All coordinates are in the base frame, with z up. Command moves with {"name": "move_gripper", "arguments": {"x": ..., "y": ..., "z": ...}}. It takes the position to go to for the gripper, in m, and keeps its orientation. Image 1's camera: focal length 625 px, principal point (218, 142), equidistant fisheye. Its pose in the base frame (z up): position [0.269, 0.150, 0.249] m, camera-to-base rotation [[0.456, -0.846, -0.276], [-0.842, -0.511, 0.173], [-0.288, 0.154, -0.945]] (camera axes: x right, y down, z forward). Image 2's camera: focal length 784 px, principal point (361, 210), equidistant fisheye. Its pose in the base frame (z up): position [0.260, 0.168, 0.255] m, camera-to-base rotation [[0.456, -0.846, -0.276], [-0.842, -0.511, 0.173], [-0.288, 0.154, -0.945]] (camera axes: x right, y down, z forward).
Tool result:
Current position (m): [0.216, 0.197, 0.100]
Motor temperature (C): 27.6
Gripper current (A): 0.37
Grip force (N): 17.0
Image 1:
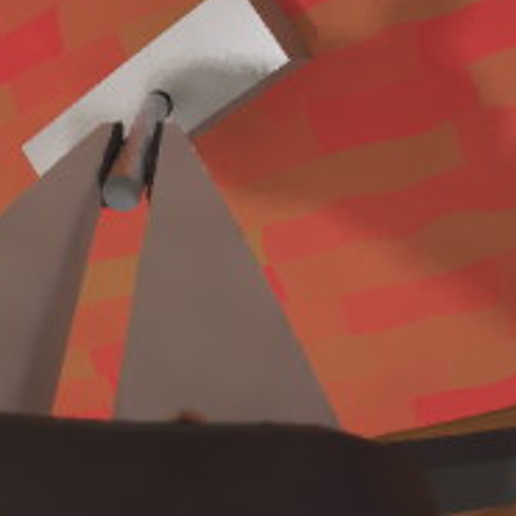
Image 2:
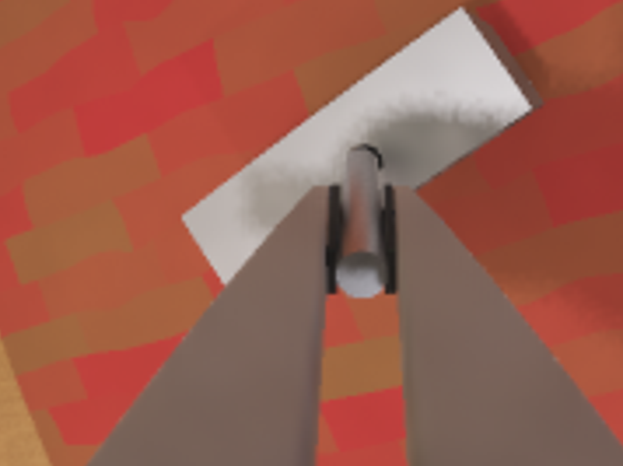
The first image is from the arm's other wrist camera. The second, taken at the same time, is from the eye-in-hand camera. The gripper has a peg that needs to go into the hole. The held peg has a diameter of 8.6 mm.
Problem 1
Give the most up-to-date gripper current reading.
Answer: 0.37 A
